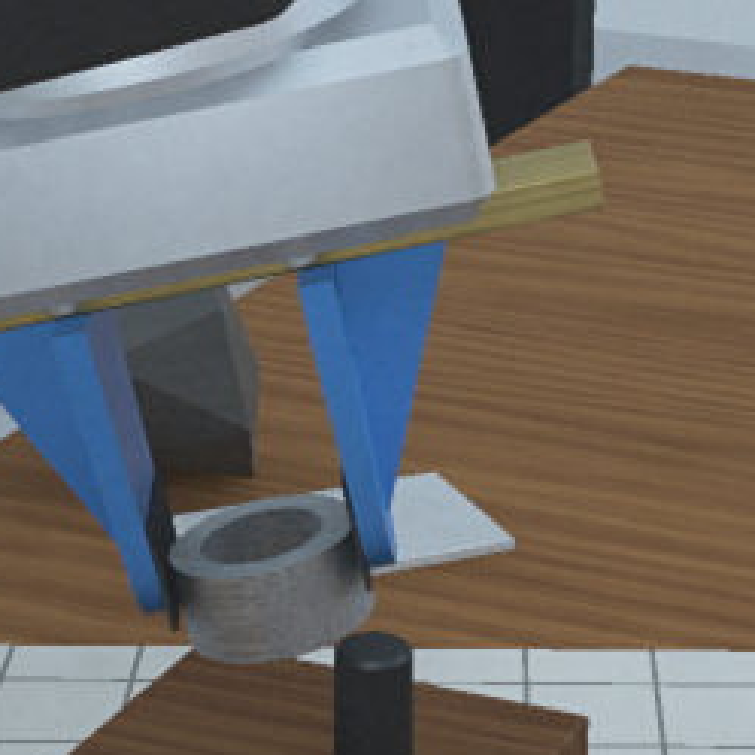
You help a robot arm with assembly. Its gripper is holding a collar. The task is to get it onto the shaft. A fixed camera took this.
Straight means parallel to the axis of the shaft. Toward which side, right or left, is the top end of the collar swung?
left

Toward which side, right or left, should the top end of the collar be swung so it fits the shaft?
right

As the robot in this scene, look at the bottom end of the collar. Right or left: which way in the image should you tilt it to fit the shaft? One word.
left

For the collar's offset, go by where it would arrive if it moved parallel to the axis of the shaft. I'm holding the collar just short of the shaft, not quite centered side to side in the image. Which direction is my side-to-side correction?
Rightward.

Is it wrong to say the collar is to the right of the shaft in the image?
Yes

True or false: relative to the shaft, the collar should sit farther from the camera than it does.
False
